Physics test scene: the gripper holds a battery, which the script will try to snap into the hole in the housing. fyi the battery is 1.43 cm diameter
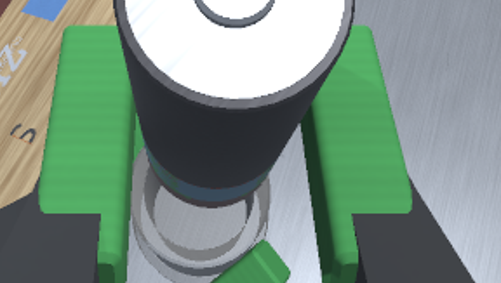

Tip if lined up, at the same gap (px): (197, 161)
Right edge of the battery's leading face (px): (275, 139)
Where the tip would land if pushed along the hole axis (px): (209, 172)

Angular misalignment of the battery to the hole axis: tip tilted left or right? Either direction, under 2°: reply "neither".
neither

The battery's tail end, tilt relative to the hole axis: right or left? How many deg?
1° right
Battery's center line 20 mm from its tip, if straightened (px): (211, 99)
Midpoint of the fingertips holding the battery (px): (216, 52)

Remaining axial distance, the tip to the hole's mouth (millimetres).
Hard to tell from nearly end-on: probably 14 to 28 mm. A look from the side would settle it.

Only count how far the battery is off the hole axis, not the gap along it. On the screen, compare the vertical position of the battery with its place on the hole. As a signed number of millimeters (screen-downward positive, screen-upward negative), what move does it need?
+2.3 mm
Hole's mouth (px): (199, 190)
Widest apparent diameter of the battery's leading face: 133 px
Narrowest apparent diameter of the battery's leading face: 130 px
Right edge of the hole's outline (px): (254, 190)
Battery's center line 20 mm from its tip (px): (216, 100)
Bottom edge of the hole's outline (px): (199, 249)
